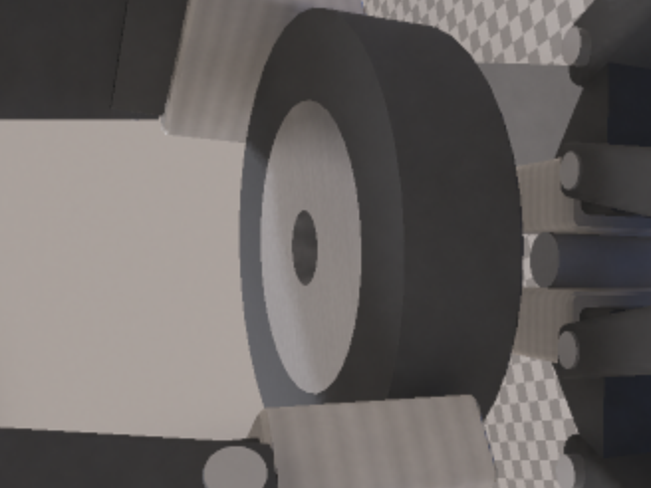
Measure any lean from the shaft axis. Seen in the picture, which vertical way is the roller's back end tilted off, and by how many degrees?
Down, 2.2°

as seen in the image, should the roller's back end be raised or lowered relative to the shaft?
it should be raised.

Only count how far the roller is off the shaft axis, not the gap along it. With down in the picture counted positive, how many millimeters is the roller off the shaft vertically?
-1.1 mm

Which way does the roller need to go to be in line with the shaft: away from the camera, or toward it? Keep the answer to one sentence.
It needs to go toward the camera.

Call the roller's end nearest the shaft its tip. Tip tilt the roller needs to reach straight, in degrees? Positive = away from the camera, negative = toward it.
-2.7°
